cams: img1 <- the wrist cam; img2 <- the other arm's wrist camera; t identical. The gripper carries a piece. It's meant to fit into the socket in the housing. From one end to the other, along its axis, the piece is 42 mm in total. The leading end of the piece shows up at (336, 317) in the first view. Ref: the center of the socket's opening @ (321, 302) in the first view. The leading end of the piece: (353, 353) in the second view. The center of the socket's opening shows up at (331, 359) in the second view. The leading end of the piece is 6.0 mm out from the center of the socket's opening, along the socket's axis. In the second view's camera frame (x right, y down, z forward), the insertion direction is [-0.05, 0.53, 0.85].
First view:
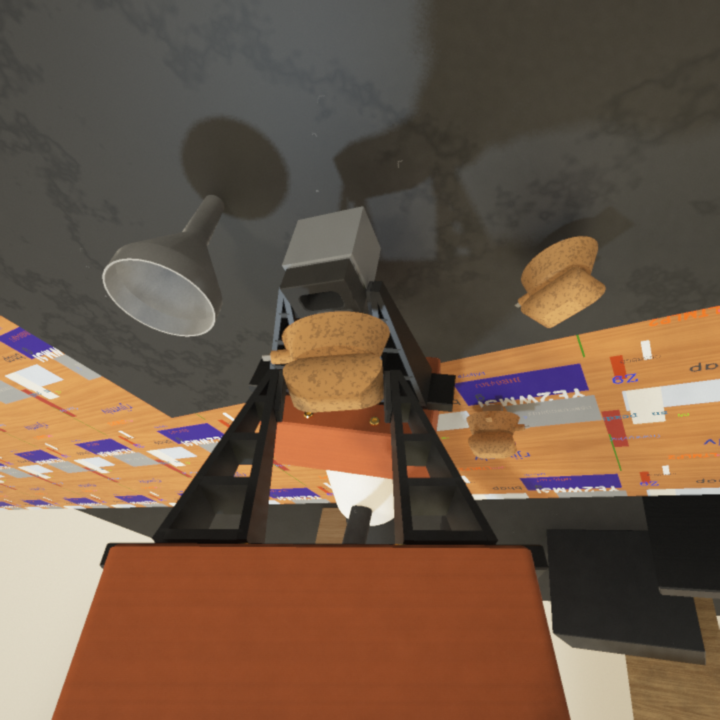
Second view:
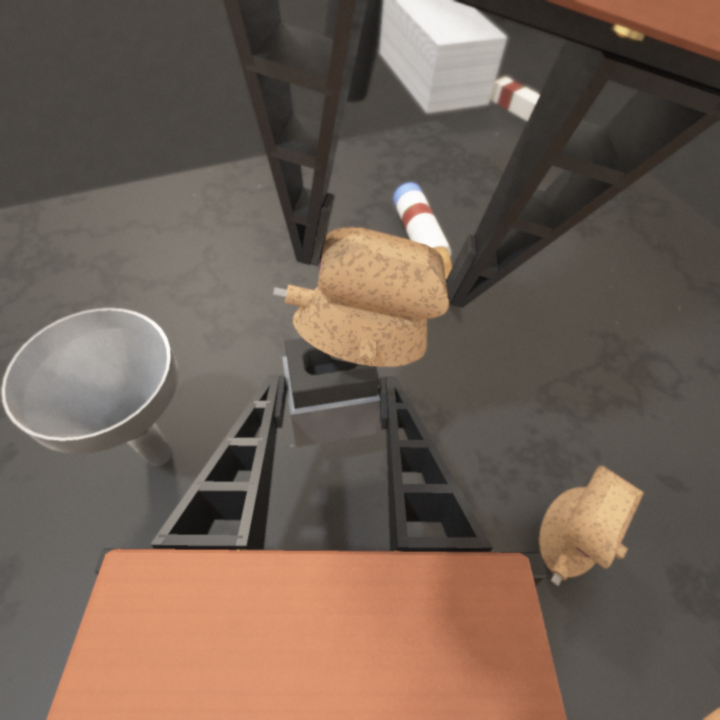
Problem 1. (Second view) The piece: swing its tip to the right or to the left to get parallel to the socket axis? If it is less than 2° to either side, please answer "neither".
Right
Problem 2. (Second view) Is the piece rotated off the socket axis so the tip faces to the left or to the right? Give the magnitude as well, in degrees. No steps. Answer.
Left, 12°
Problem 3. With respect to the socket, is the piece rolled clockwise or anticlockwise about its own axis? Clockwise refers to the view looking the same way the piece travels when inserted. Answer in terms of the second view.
Clockwise
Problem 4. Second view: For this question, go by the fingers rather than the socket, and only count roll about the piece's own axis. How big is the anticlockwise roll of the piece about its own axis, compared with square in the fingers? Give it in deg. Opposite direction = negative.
6
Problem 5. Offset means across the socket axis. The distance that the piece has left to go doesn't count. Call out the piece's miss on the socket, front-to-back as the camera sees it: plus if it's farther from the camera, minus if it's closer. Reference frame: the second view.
-1.7 mm
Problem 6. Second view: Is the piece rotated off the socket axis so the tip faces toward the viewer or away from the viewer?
Toward
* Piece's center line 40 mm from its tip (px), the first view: (335, 397)
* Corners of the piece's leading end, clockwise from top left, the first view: (316, 311), (353, 308), (355, 322), (319, 325)
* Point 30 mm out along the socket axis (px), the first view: (304, 363)
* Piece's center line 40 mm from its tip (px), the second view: (392, 254)
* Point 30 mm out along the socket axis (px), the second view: (331, 299)
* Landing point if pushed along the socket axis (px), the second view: (352, 364)
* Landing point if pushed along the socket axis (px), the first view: (338, 305)
